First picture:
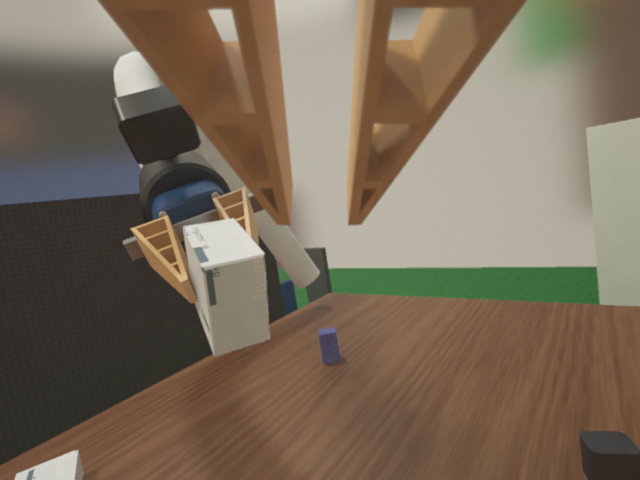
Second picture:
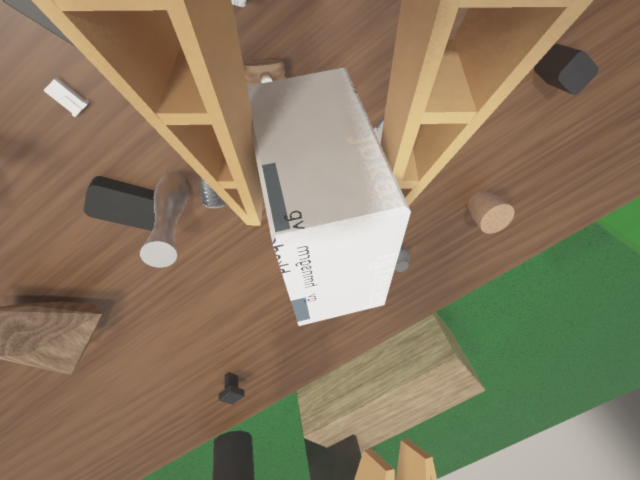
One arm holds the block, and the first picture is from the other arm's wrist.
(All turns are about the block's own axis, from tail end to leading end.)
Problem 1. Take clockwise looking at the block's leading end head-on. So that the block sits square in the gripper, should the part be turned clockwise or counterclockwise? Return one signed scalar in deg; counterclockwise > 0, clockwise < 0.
14

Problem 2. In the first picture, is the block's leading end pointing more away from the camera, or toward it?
toward

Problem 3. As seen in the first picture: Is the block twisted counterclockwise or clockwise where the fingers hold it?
clockwise
